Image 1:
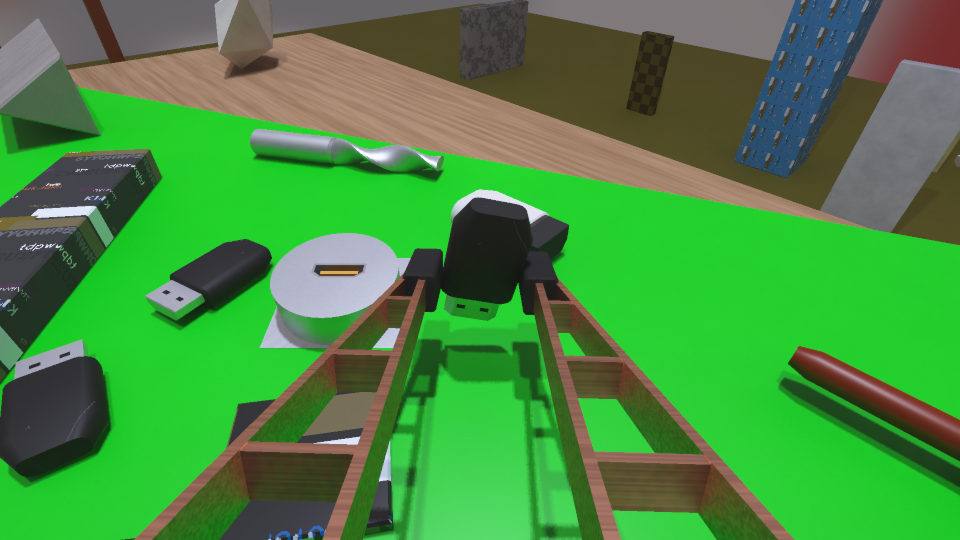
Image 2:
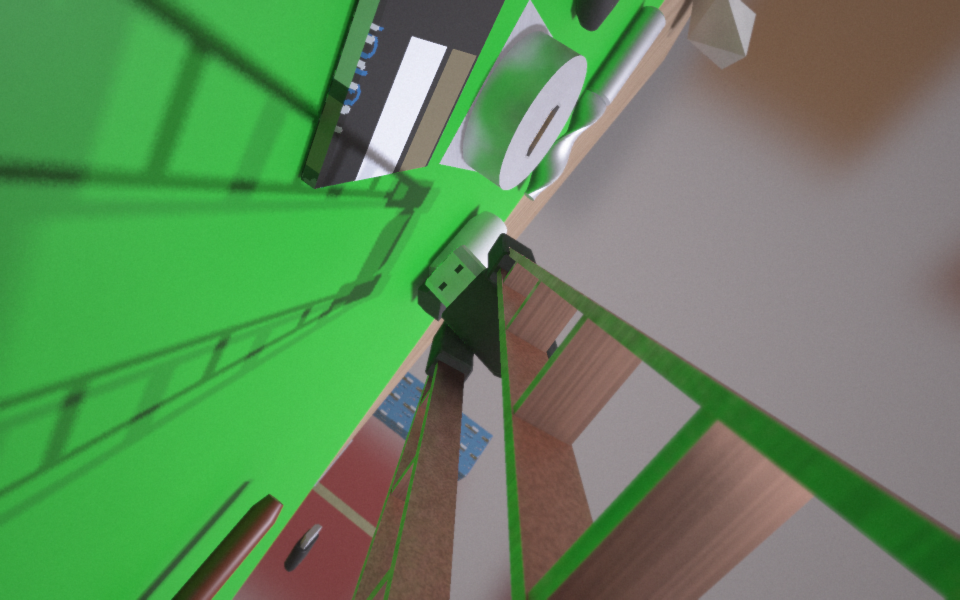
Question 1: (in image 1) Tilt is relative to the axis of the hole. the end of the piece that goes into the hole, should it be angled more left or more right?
right

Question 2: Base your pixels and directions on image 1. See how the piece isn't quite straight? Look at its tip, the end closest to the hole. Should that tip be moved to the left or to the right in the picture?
Right

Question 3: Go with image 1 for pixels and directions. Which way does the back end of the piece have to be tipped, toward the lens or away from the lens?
Away from the lens

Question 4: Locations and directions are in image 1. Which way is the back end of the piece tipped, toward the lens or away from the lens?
Toward the lens

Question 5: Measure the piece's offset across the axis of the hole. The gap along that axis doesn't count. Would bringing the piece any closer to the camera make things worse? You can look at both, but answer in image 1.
Yes

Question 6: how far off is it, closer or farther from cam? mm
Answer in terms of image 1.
closer, 25 mm

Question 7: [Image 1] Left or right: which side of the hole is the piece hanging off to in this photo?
right
